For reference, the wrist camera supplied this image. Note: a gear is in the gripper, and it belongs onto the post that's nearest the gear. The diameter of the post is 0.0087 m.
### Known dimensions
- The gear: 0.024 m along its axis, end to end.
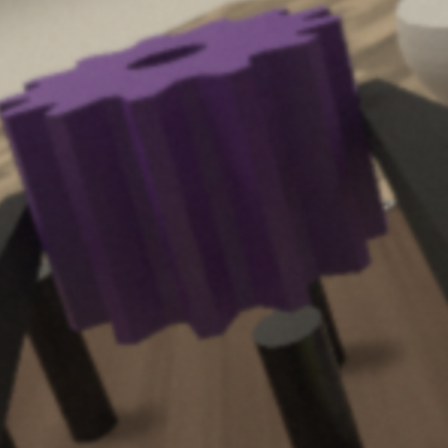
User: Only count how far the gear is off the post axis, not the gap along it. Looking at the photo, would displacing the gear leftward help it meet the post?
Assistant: No
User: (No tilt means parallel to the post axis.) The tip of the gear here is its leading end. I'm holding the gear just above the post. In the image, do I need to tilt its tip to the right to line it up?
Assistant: Yes
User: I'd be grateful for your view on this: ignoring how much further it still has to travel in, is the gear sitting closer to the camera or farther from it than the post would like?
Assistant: closer
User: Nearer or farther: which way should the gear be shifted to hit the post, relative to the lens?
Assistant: Farther
